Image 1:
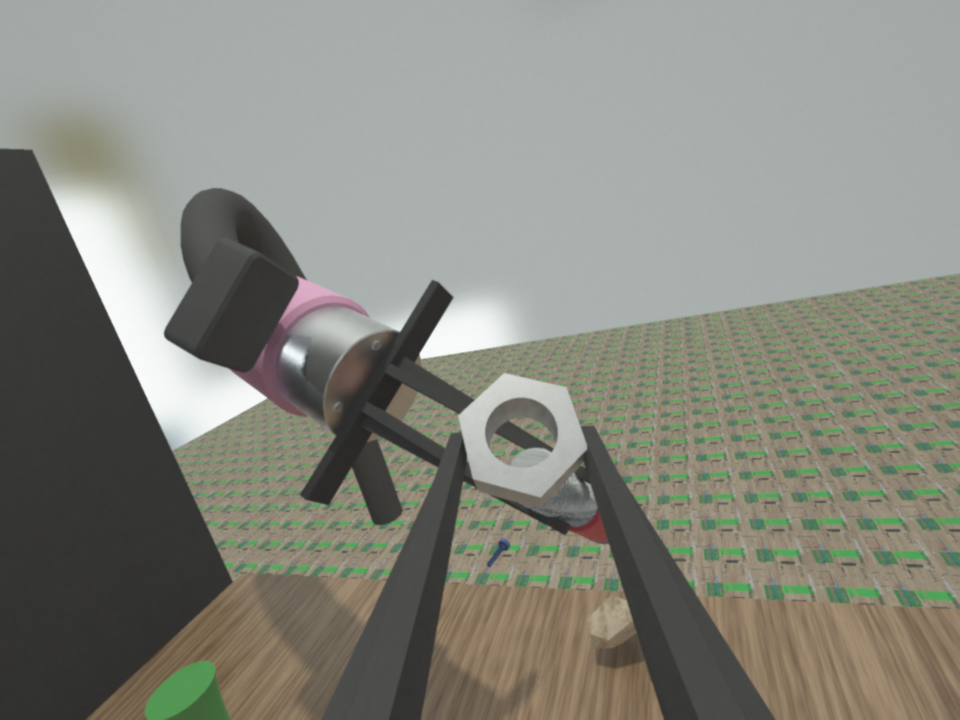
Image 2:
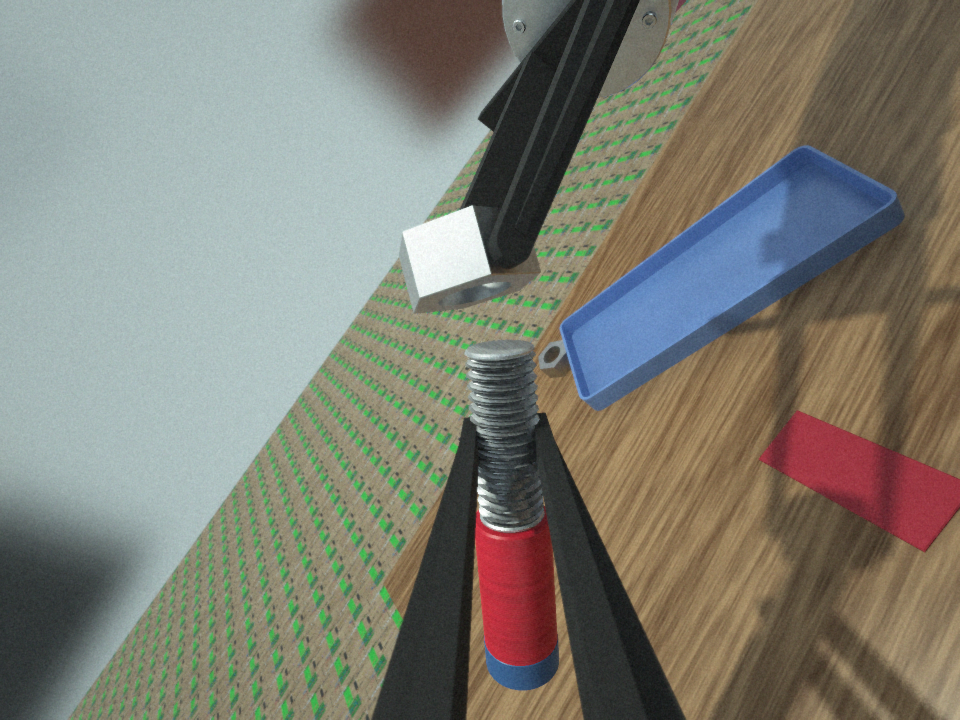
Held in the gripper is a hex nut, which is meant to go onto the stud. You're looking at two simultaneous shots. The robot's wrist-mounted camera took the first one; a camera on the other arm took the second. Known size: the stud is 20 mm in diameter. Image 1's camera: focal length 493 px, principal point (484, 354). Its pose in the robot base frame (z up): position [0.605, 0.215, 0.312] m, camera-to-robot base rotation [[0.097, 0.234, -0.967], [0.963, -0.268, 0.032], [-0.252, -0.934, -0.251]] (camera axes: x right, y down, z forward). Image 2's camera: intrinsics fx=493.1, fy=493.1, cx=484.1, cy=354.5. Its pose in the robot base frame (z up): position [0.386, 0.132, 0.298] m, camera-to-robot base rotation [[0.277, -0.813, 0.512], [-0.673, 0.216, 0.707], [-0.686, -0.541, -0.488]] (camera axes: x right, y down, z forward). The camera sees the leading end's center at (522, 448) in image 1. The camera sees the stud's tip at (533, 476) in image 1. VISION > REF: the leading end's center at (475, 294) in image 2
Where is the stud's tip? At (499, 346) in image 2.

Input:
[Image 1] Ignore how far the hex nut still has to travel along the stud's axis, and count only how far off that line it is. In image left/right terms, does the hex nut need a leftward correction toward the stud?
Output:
Yes

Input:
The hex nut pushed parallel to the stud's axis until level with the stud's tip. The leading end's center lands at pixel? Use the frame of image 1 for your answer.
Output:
(538, 460)

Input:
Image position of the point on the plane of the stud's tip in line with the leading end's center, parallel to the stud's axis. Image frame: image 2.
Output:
(479, 348)

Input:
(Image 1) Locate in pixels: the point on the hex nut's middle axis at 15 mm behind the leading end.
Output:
(521, 433)

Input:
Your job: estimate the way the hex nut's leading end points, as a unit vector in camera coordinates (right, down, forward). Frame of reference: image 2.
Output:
[0.26, 0.96, -0.06]

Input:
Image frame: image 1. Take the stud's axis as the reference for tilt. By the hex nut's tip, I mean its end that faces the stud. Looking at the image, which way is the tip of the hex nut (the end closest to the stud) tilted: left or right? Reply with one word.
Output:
left

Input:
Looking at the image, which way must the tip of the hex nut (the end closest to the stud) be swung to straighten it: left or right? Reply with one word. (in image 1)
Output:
right

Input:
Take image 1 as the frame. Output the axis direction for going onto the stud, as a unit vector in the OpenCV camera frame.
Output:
[0.42, 0.41, 0.81]

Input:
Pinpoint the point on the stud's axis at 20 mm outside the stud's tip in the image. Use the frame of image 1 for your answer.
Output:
(510, 462)

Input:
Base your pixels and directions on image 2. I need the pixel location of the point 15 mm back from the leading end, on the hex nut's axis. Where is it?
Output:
(460, 240)

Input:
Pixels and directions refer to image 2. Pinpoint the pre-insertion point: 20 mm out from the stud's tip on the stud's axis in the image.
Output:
(494, 273)

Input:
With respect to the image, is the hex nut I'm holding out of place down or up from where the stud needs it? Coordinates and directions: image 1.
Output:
up

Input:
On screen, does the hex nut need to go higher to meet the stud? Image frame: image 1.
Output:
No

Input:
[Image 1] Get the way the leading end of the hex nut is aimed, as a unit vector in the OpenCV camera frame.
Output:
[0.09, 0.45, 0.89]

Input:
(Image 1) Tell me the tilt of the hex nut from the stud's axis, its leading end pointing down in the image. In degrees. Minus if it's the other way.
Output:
0

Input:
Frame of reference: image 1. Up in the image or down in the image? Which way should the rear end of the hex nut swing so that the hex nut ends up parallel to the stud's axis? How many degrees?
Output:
0°

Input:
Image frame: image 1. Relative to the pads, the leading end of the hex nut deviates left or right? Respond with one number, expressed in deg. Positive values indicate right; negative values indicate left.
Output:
0

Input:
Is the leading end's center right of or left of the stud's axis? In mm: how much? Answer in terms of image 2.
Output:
Left, 5.4 mm

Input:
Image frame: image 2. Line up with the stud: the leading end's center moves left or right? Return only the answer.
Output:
Right
